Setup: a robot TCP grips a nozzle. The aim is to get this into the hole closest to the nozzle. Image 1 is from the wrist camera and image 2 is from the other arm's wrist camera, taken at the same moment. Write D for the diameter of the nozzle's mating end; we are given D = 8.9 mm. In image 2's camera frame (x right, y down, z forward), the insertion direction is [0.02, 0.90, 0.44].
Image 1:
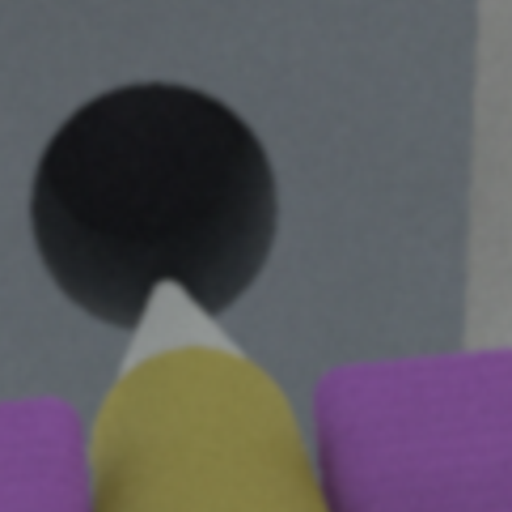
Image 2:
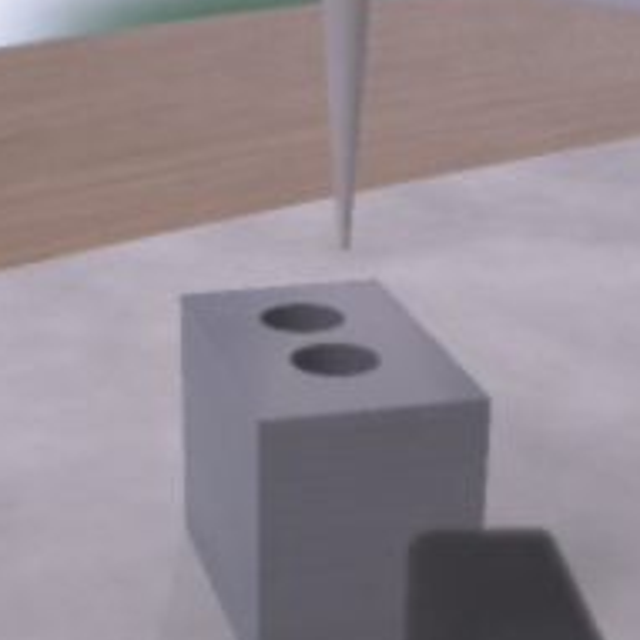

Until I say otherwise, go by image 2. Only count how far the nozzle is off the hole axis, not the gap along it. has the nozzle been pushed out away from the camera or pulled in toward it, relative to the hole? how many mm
pulled in toward the camera, 3 mm
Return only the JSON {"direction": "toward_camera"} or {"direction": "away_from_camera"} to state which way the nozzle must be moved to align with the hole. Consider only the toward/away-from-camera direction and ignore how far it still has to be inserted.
{"direction": "away_from_camera"}
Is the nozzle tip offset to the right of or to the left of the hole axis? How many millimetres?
1 mm right
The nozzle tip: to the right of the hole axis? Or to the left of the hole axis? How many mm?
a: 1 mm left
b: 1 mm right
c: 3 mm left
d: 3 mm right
b
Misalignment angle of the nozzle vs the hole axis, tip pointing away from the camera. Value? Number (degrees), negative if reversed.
0
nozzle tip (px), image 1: (168, 297)
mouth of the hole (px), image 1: (154, 208)
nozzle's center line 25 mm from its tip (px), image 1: (179, 362)
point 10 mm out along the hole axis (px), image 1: (157, 226)
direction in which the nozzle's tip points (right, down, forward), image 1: [-0.01, -0.22, 0.97]
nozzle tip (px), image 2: (343, 248)
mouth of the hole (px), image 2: (335, 359)
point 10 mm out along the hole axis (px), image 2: (336, 306)
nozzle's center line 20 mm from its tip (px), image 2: (345, 134)
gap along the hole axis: 22 mm
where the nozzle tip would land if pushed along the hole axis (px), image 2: (342, 364)
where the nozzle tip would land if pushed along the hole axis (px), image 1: (159, 251)
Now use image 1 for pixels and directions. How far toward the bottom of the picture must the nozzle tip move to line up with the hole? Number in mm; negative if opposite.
-3
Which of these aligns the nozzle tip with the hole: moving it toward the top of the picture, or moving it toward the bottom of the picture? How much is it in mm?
3 mm up
